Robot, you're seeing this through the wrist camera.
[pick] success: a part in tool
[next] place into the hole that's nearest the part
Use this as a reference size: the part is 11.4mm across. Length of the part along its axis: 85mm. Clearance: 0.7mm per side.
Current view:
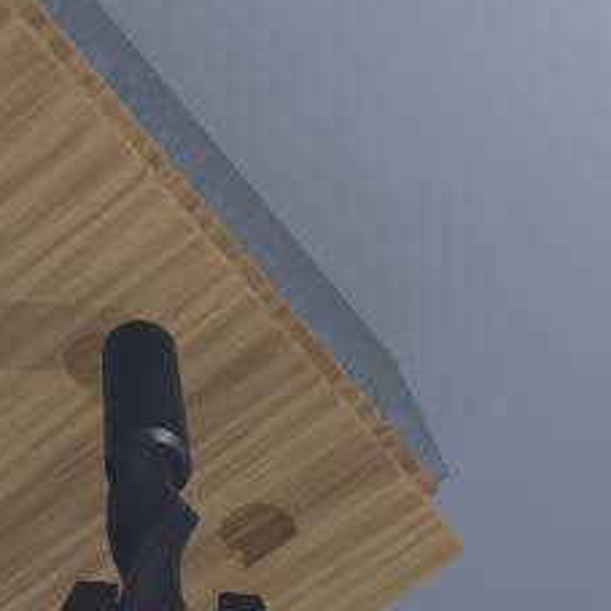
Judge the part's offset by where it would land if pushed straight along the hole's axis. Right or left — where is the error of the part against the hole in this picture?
Right

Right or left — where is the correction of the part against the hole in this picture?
Left

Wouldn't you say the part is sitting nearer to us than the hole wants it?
Yes

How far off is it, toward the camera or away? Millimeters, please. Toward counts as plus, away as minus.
+4 mm
